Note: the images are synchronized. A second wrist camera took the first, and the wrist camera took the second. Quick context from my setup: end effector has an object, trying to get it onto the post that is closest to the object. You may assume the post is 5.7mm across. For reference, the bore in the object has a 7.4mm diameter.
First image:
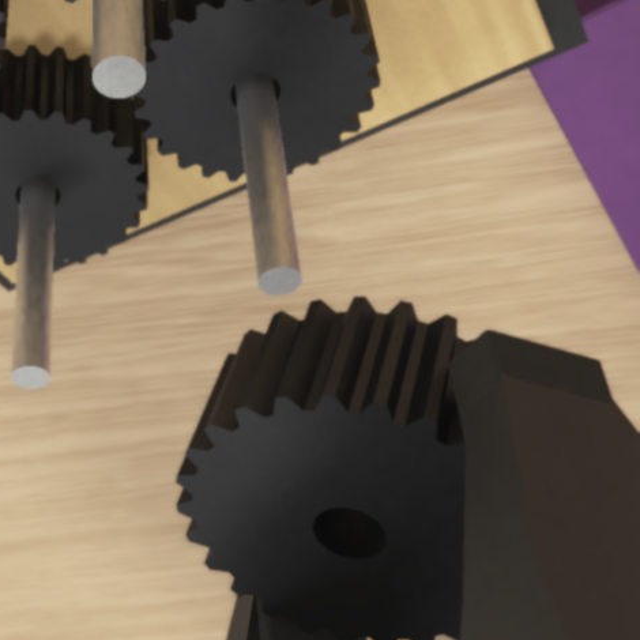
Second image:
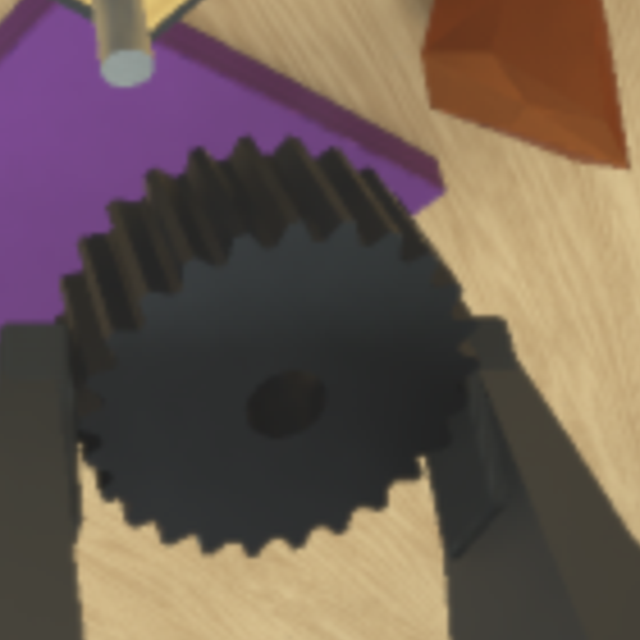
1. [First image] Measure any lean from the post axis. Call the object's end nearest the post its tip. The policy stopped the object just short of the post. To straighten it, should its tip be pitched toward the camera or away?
Its tip should be pitched toward the camera.

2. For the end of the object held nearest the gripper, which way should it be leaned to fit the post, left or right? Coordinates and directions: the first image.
right

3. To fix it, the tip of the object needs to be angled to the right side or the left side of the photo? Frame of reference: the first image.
It needs to be angled to the left side.

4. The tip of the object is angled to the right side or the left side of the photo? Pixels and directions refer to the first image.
It is angled to the right side.

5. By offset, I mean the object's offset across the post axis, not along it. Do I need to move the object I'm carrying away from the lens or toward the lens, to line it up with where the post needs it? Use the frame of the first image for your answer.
I need to move it away from the lens.

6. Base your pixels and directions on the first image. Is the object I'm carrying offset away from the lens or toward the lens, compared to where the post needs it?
It's offset toward the lens.

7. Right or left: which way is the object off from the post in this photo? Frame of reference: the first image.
It's off to the right.

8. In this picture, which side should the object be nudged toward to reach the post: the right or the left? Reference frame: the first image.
It should be nudged toward the left.
